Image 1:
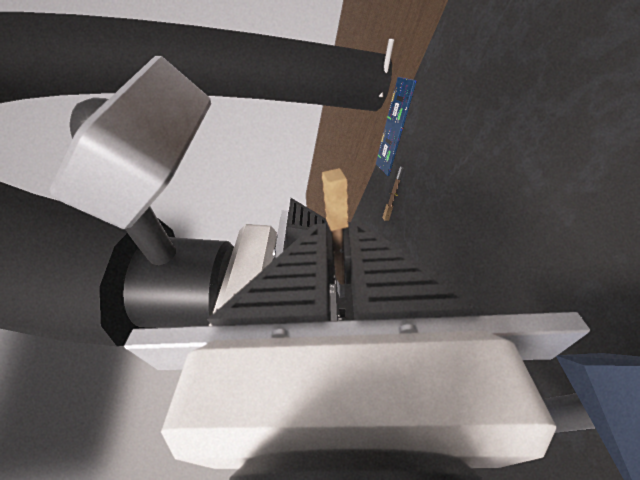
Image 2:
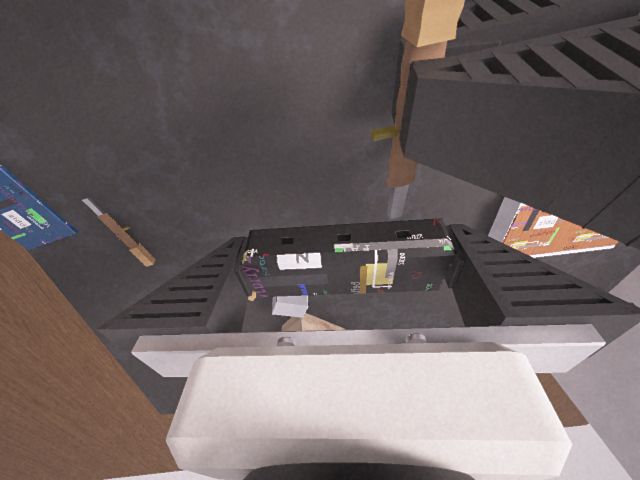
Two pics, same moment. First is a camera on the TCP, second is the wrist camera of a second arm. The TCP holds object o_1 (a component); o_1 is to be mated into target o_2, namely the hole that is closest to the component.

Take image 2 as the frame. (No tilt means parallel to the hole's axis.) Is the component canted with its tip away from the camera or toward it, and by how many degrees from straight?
Tip away from the camera, 2°
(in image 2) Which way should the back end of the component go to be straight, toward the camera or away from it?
Away from the camera, by 2°.
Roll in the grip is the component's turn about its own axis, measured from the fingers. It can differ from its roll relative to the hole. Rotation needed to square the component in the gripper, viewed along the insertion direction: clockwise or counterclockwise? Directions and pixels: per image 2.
Clockwise
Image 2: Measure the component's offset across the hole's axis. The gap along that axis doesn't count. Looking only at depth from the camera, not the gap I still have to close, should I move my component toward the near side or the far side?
Toward the far side.
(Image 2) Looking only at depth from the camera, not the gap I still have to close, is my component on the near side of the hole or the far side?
It's on the near side.
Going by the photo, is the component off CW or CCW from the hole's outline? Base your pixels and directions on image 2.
It's off 15° CCW.
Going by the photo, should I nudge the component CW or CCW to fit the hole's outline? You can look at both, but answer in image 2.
Nudge it 15° CW.
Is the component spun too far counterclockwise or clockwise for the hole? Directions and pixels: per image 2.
Counterclockwise
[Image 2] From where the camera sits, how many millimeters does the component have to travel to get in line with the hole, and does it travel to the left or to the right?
4.1 mm, to the right
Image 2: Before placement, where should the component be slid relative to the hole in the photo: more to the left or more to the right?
It should be slid more to the right.
